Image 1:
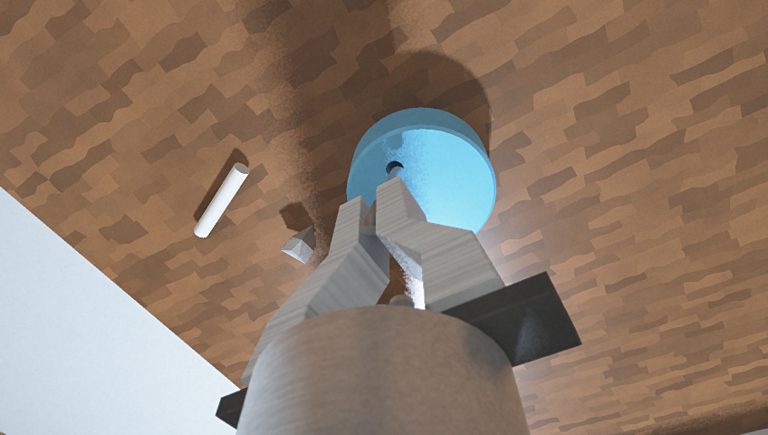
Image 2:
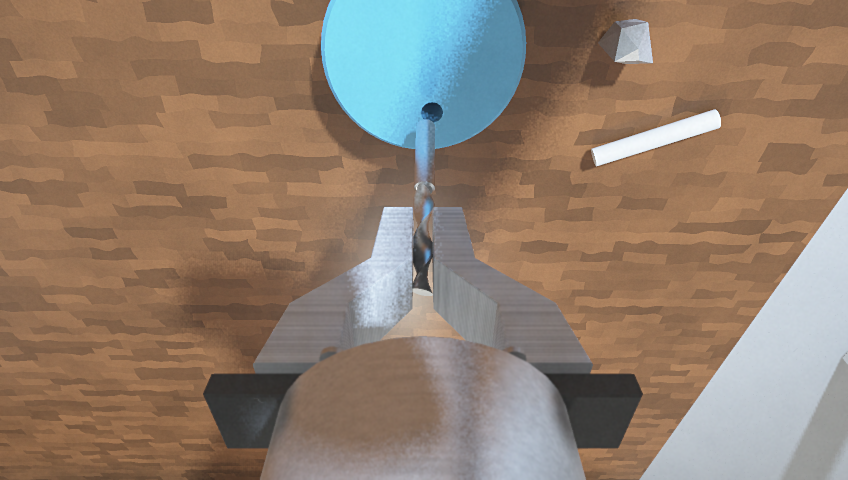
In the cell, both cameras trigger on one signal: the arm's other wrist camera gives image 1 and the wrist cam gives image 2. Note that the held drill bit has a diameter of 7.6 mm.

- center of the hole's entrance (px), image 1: (394, 169)
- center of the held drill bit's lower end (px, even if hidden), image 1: (398, 173)
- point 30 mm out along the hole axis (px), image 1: (393, 198)
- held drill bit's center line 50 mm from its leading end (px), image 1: (382, 205)
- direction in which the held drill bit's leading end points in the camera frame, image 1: [0.15, -0.35, 0.93]
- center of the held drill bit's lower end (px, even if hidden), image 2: (425, 125)
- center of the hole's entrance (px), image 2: (431, 112)
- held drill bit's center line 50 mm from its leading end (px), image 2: (423, 224)
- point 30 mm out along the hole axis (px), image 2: (433, 149)
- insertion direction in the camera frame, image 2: [0.00, -0.66, 0.75]
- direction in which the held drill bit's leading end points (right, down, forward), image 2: [0.02, -0.82, 0.57]
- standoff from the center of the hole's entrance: 9.6 mm
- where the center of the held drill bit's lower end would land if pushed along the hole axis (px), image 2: (425, 114)
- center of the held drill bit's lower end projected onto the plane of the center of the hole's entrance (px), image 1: (398, 165)
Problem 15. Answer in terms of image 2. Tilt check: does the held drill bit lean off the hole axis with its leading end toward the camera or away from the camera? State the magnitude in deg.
toward, 14.1 degrees
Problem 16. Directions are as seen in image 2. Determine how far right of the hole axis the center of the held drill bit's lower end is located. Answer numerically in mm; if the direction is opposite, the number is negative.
-2.6
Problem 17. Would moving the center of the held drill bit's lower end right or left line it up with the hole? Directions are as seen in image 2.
right
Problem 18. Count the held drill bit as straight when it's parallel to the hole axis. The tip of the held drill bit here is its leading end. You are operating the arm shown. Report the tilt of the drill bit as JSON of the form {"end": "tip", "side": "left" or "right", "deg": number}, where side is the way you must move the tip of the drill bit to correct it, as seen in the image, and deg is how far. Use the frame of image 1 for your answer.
{"end": "tip", "side": "left", "deg": 6.4}
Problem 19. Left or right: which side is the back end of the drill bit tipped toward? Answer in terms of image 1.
Left
